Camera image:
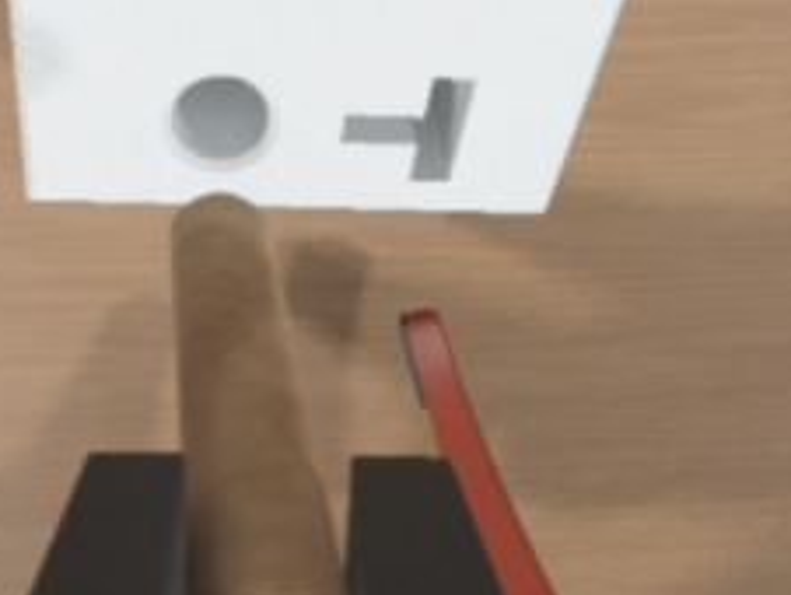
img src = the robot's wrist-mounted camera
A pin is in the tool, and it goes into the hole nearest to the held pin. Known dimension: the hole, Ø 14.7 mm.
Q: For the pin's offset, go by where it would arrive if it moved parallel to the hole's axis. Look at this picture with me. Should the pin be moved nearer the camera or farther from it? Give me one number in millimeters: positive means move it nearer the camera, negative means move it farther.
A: -1.1 mm
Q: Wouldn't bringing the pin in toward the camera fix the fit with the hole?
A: No
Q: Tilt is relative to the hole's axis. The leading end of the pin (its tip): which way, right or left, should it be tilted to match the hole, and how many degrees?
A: Right, 2°
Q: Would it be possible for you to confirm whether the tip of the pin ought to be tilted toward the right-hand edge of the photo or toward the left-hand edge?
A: It ought to be tilted toward the right-hand edge.
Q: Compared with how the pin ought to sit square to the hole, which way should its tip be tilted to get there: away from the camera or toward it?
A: Toward it
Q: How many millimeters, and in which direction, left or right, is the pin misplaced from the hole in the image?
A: 1.3 mm, left
